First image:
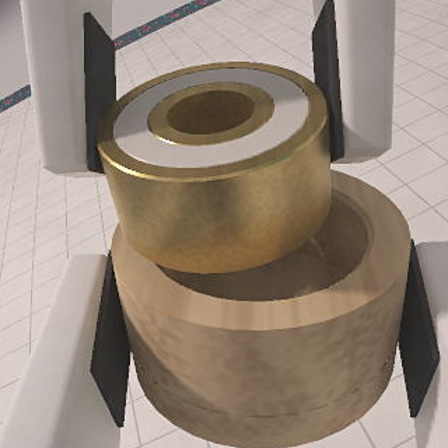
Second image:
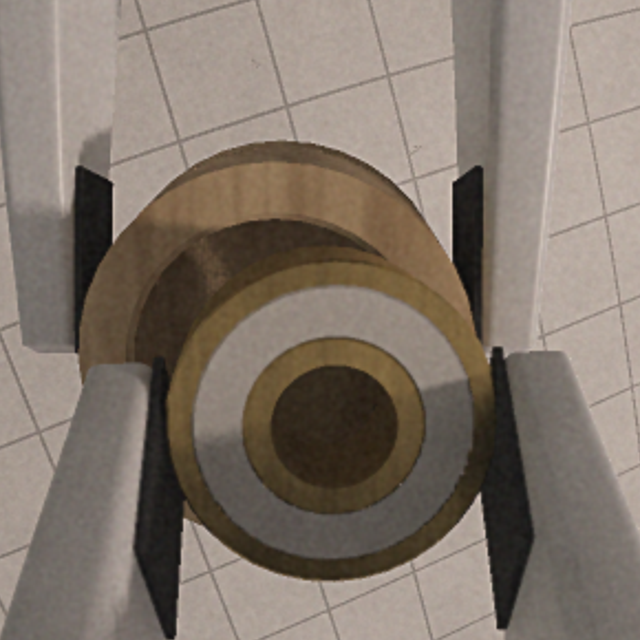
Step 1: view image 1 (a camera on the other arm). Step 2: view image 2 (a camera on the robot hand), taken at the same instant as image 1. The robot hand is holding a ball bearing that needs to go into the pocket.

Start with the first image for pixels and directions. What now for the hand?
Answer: Swing the ball bearing's back end 4° right and 7° away from the camera, pivoting on its leading end. Shift the ball bearing 5.1 mm right and 2.0 mm toward the camera. Then slide it straight in.
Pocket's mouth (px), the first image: [260, 229]
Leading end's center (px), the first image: [224, 198]
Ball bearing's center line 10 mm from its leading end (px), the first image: [215, 141]
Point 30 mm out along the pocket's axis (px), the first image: [252, 29]
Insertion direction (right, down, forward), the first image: [0.04, 0.82, 0.58]
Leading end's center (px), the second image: [322, 392]
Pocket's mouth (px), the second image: [276, 363]
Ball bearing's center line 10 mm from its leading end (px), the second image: [330, 415]
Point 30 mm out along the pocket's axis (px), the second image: [263, 477]
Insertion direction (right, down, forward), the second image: [-0.01, -0.35, 0.94]
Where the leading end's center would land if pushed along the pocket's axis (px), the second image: [322, 378]
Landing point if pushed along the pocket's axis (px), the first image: [226, 223]
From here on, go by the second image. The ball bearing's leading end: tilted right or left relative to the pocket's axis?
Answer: Left
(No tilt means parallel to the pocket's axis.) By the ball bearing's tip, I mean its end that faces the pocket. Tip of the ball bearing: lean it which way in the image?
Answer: Right
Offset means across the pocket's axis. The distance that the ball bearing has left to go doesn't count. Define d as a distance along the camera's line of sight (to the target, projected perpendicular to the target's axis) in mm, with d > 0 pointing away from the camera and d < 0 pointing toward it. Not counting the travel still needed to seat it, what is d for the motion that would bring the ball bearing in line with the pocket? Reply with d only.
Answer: -1.6
